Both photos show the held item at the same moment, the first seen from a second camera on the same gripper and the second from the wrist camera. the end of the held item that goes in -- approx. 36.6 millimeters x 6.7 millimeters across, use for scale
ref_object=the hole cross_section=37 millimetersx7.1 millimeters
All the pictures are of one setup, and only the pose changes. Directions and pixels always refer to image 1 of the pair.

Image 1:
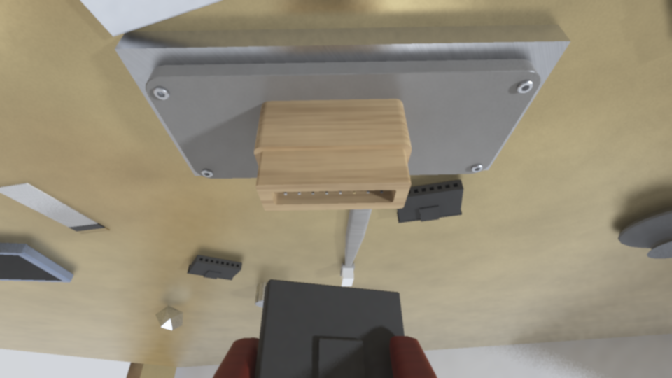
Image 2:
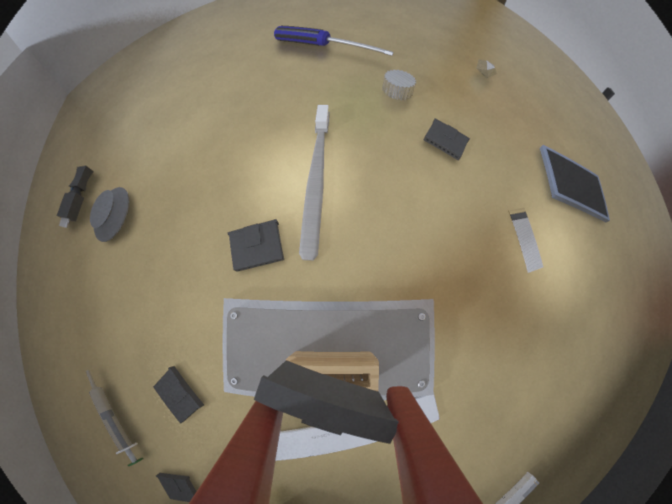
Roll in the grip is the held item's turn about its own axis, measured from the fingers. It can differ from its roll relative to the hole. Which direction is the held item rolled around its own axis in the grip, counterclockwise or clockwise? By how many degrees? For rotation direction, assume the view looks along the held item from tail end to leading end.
20 degrees clockwise

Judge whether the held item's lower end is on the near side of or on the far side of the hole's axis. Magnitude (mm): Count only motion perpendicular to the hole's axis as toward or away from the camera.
5.5 mm to the far side

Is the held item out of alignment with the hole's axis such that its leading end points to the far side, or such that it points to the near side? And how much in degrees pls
0 degrees

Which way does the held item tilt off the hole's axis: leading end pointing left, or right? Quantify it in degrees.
1 degree right

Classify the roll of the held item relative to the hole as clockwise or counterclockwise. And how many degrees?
20 degrees clockwise
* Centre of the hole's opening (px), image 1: x=333, y=197
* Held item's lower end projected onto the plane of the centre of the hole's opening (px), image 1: x=333, y=206
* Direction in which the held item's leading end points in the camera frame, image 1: [-0.01, -0.83, 0.56]
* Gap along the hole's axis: 26.0 mm

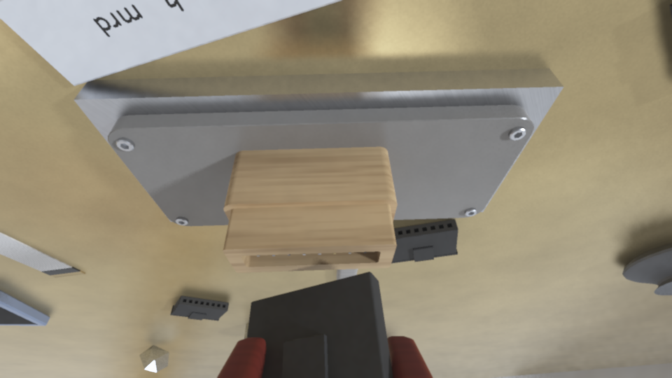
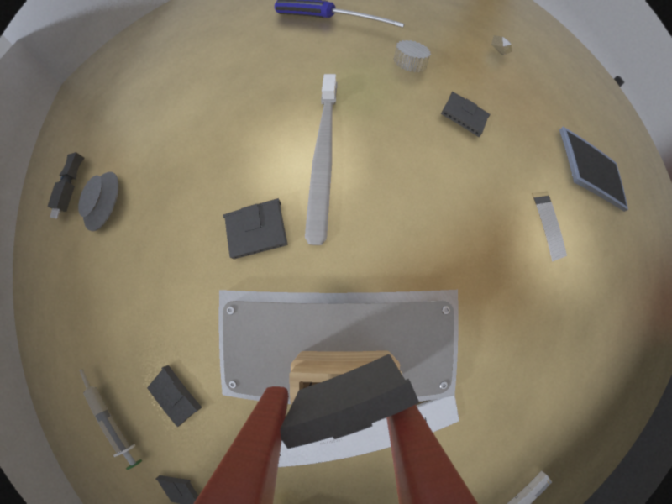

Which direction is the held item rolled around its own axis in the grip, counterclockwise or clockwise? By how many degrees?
24 degrees counterclockwise

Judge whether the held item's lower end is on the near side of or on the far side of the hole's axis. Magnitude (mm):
6.4 mm to the far side

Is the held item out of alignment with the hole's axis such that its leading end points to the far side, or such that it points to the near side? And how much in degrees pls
3 degrees to the far side

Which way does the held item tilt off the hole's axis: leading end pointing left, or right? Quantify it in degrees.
1 degree left

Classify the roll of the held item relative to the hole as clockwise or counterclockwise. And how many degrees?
24 degrees counterclockwise
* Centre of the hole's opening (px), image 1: x=311, y=259
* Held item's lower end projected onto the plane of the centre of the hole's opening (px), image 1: x=312, y=269
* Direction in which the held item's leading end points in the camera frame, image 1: [-0.05, -0.75, 0.65]
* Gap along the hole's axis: 6.5 mm

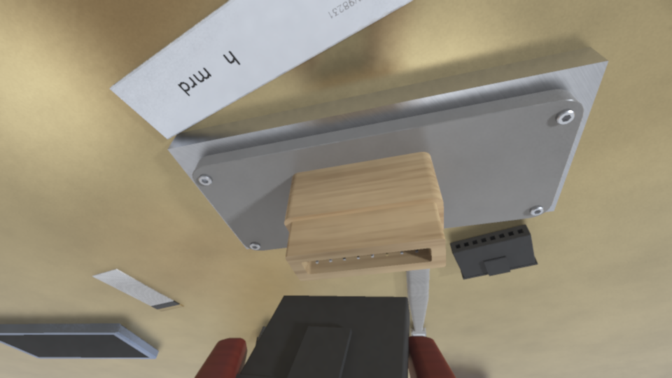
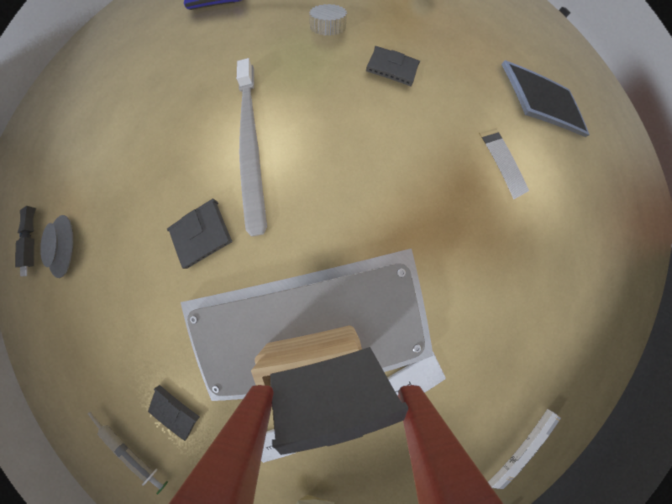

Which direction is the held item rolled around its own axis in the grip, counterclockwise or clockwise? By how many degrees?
10 degrees counterclockwise

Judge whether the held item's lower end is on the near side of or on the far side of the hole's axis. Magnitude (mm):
8.0 mm to the far side

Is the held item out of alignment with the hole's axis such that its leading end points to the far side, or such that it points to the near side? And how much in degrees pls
24 degrees to the far side

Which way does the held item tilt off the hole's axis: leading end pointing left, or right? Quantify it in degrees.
11 degrees right

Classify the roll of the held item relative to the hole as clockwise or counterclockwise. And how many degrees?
0 degrees
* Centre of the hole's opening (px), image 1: x=365, y=261
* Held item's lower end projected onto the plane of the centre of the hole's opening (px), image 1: x=344, y=275
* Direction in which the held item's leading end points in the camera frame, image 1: [0.23, -0.37, 0.90]
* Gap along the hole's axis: 9.1 mm

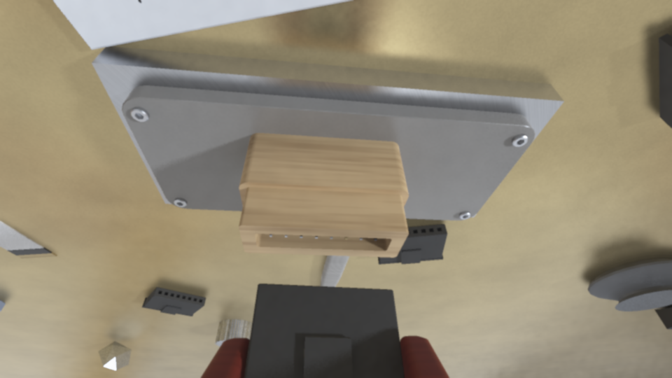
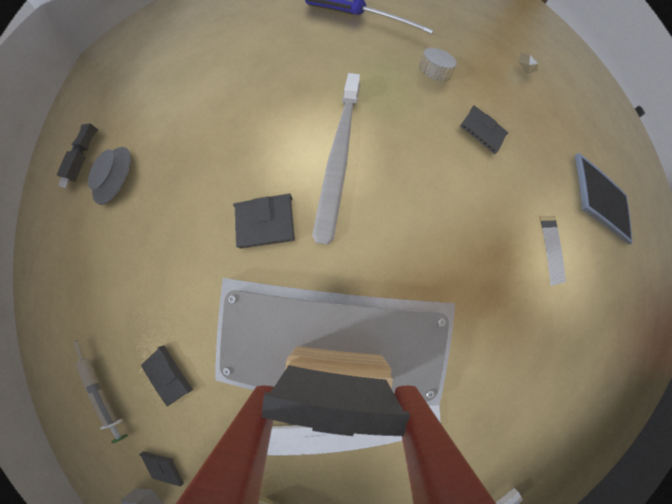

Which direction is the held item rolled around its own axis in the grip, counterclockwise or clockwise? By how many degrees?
9 degrees clockwise

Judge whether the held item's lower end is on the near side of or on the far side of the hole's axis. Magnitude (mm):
7.9 mm to the far side

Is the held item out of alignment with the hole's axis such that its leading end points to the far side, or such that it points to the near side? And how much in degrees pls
1 degree to the far side

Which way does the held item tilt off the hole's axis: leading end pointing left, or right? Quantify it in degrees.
0 degrees

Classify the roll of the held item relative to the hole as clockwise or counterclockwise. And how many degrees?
3 degrees clockwise
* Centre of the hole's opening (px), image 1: x=323, y=242
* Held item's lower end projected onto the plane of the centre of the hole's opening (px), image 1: x=326, y=256
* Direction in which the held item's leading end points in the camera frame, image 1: [-0.02, -0.77, 0.64]
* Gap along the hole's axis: 10.5 mm

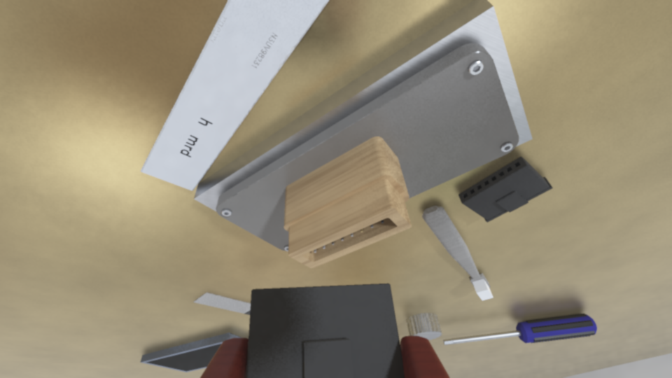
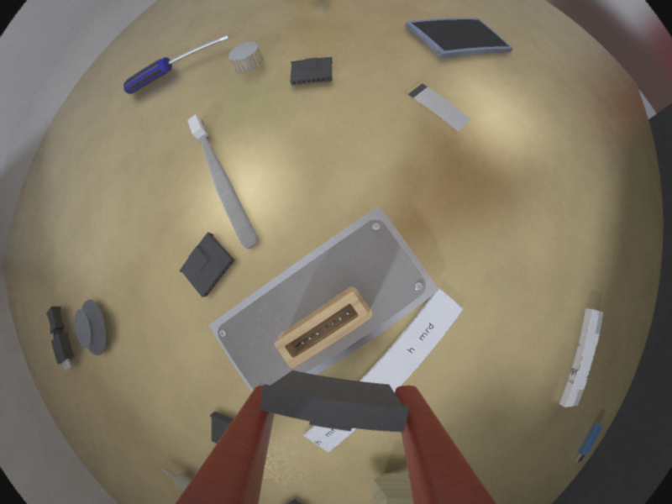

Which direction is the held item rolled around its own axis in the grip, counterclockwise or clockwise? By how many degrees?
8 degrees clockwise

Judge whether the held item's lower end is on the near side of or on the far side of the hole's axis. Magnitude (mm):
16.6 mm to the near side

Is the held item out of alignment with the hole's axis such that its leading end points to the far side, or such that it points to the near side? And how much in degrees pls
10 degrees to the near side

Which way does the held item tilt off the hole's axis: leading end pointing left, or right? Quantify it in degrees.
0 degrees

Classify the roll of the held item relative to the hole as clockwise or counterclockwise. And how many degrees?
42 degrees clockwise
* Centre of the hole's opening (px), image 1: x=347, y=241
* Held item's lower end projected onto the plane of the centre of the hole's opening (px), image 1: x=318, y=216
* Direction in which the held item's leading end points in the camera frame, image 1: [-0.08, -0.85, 0.52]
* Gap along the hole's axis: 24.2 mm

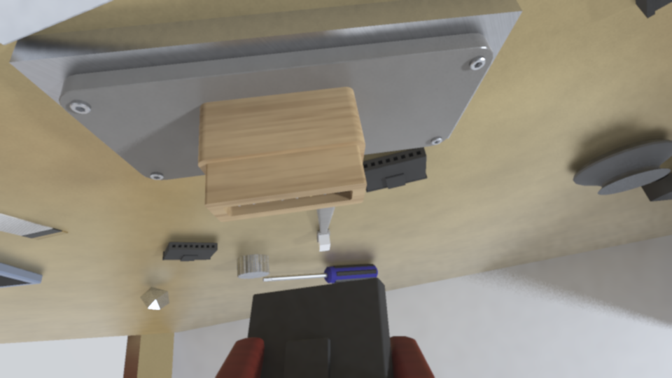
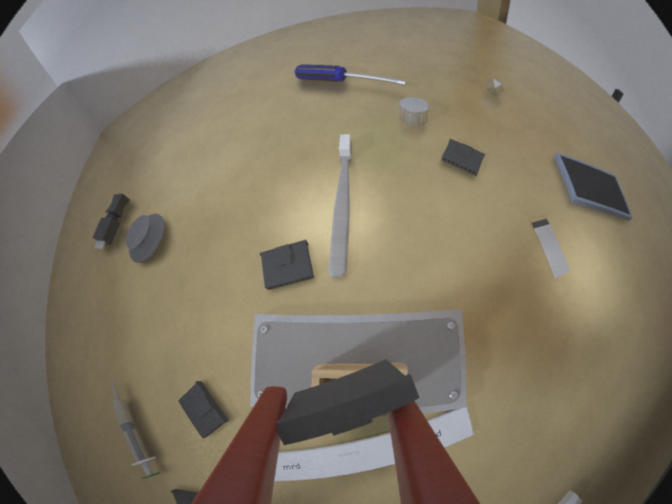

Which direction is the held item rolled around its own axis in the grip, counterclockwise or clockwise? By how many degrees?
21 degrees counterclockwise

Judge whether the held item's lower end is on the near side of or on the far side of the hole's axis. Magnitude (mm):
3.2 mm to the far side

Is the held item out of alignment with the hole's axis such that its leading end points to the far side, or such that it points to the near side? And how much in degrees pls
9 degrees to the far side

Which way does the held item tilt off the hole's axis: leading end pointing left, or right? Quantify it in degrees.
9 degrees right

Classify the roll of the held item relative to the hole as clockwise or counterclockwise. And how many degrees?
21 degrees counterclockwise
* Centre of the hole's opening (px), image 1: x=290, y=203
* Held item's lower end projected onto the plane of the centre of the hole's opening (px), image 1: x=306, y=205
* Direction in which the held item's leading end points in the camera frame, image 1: [-0.01, -0.83, 0.56]
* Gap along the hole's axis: 24.7 mm
